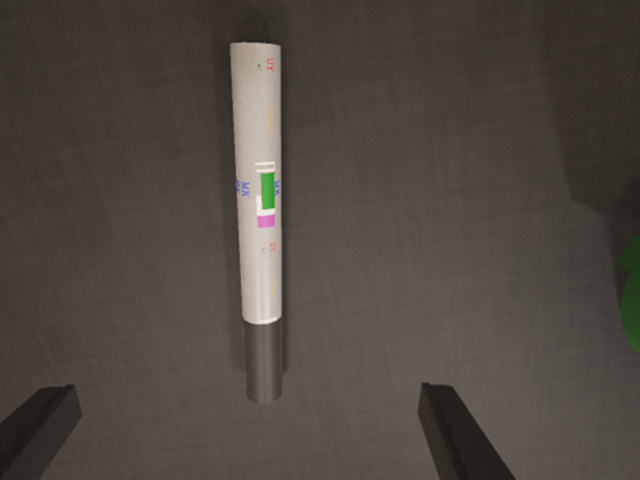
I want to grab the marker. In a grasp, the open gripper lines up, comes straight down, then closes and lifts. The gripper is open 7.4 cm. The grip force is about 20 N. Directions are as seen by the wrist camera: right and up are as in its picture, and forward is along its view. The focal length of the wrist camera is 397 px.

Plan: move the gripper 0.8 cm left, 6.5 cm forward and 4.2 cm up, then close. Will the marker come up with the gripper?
Yes

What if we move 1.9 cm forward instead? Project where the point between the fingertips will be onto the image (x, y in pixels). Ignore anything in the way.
(263, 370)

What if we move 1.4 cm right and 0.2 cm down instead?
(315, 404)

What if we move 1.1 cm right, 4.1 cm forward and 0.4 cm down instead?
(308, 360)

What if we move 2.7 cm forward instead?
(268, 360)
